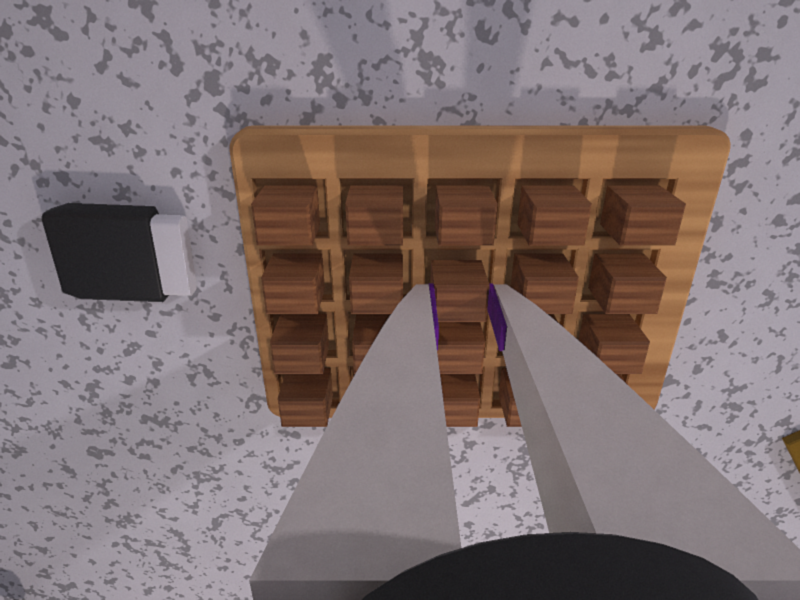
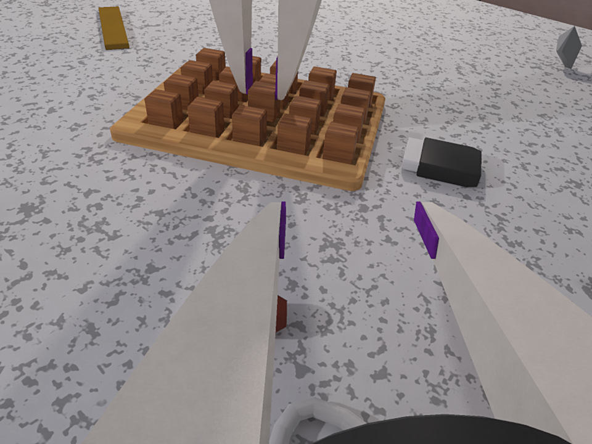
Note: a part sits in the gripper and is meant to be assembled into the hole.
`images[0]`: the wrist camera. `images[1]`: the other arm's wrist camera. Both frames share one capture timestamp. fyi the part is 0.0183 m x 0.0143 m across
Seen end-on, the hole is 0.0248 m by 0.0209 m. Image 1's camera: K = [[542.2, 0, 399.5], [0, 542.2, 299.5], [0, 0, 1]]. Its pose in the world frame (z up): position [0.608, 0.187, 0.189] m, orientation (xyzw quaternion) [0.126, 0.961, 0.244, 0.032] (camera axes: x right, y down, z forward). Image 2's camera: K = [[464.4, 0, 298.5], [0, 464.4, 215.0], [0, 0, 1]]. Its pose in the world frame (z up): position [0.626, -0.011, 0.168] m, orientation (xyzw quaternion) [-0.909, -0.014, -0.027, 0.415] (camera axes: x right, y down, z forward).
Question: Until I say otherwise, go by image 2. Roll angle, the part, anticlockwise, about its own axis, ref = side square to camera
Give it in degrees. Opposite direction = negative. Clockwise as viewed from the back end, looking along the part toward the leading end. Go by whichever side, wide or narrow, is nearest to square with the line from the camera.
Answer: -18
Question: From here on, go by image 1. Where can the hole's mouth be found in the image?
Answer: (458, 275)
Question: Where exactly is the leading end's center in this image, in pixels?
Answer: (455, 276)
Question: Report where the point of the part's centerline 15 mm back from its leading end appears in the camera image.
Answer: (459, 295)
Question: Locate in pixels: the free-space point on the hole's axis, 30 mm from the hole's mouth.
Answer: (467, 316)
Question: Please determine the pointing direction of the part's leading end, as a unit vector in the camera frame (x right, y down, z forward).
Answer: [0.00, -0.48, 0.88]
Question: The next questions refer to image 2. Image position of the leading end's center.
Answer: (264, 116)
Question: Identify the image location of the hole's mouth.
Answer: (262, 116)
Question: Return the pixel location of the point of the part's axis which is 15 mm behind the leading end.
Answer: (264, 96)
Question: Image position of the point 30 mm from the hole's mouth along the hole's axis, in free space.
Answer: (262, 75)
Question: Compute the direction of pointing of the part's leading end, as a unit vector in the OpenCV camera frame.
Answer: [-0.06, 0.75, 0.65]
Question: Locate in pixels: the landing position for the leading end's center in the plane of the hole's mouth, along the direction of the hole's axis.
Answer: (264, 116)
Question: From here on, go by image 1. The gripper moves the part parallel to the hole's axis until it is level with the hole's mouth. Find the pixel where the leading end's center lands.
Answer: (455, 276)
